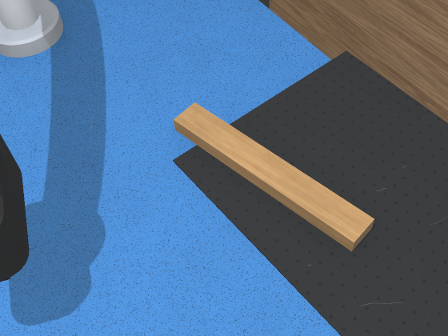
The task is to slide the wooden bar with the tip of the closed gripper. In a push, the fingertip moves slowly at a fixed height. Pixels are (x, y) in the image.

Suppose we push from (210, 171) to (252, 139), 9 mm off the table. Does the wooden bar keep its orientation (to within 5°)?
No
